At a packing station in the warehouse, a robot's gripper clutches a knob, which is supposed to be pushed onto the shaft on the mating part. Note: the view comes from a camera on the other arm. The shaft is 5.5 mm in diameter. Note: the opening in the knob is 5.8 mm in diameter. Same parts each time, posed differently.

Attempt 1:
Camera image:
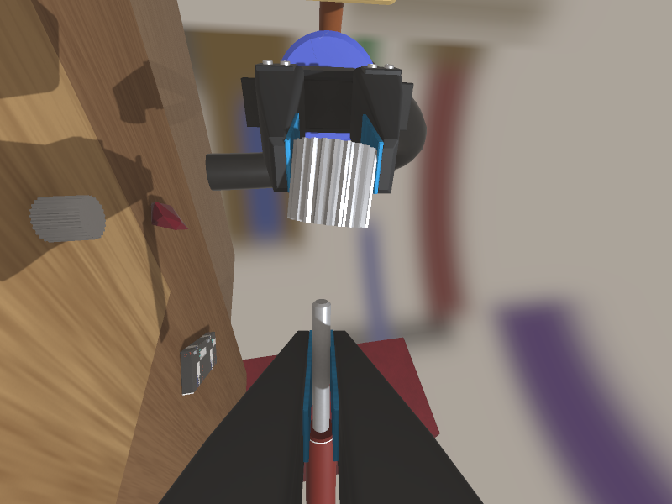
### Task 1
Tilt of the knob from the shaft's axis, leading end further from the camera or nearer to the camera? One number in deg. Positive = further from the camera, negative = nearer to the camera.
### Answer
-3

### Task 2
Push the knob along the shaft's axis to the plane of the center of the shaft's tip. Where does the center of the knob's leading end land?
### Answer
[327, 301]

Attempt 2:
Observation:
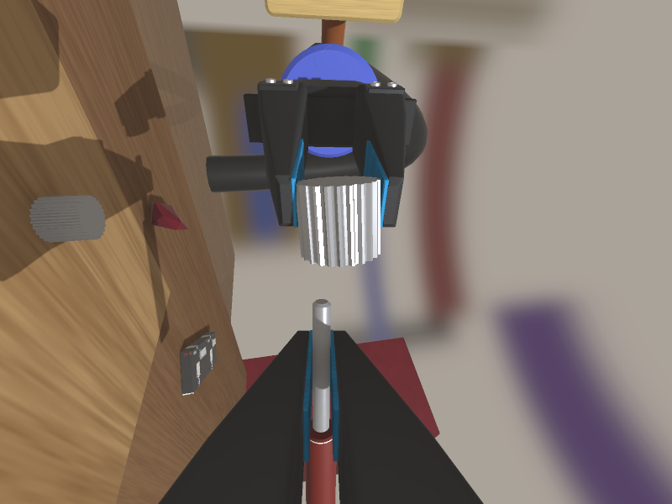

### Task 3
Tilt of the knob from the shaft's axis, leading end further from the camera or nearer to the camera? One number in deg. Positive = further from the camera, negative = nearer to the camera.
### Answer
6

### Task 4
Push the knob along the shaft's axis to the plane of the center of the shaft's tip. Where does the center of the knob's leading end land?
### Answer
[339, 301]

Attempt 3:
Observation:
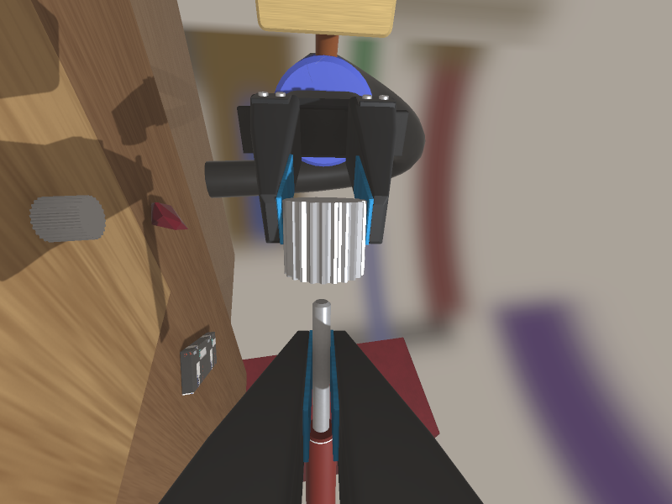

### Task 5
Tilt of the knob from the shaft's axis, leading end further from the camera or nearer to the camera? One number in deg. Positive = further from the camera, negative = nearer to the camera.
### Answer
0

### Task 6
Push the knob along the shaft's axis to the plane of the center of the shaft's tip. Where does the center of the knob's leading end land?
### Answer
[324, 303]

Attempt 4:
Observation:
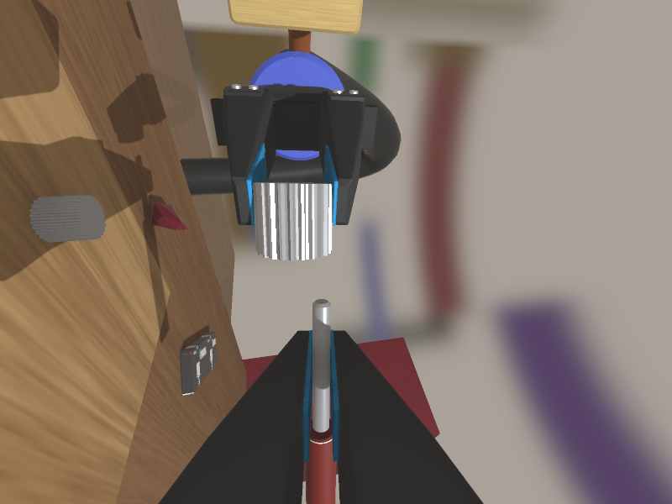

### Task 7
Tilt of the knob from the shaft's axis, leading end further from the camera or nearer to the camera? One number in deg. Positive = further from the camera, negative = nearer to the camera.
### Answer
0

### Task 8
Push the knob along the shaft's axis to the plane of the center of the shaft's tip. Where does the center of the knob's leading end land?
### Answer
[295, 294]

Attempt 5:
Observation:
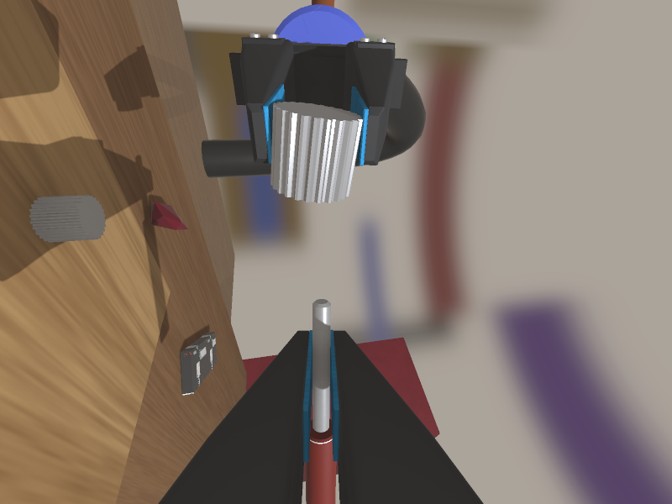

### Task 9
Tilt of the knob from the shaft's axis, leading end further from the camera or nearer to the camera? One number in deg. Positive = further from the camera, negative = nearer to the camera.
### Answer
19

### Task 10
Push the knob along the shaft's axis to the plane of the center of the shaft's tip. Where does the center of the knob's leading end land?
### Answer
[311, 295]

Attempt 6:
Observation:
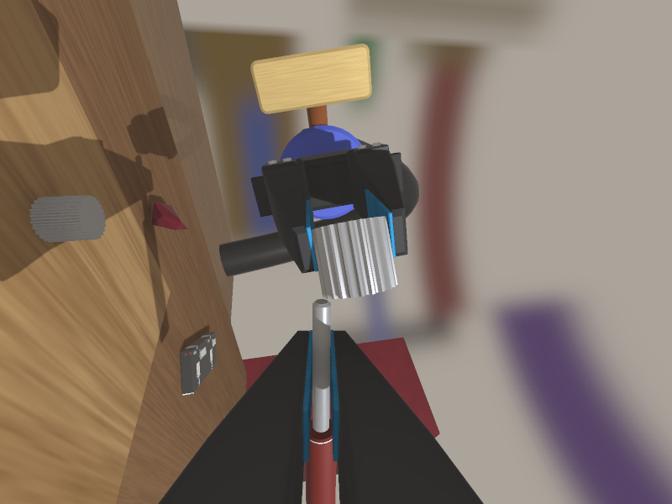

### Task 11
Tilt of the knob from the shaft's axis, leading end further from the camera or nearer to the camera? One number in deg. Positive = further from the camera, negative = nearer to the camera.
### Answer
-12

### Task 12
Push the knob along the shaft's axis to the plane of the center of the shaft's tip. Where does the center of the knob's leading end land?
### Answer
[359, 299]

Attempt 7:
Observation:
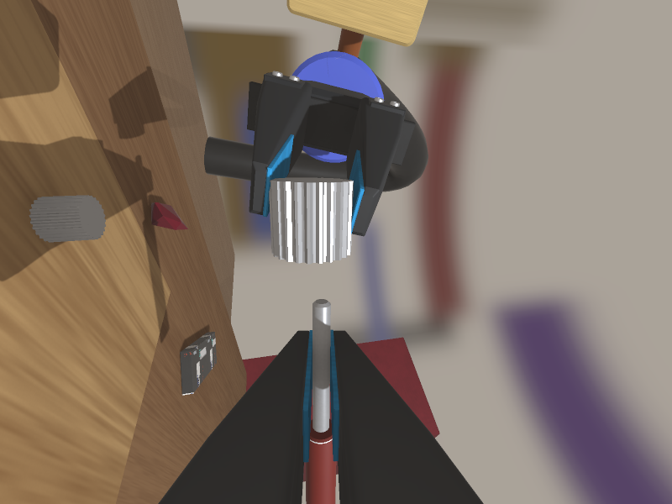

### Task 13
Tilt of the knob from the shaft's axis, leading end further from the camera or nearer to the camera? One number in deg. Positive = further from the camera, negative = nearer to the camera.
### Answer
3

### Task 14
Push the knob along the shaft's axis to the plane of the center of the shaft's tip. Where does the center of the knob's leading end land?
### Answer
[312, 299]

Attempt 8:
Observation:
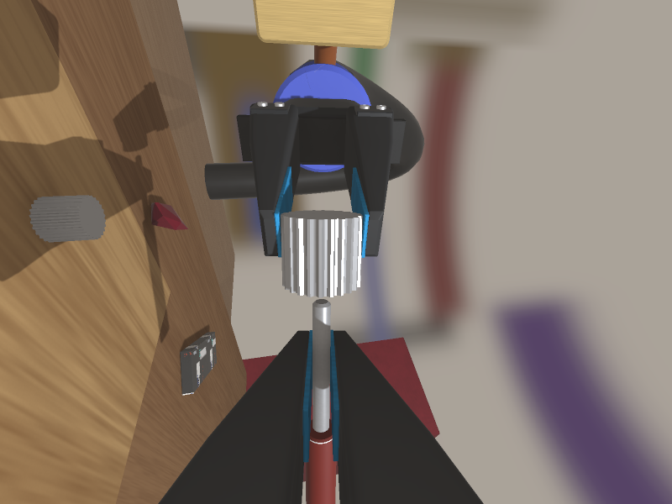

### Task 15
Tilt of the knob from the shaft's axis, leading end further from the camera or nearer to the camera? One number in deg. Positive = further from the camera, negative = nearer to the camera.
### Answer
0

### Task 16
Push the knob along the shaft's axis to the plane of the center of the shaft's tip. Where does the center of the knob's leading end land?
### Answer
[321, 301]
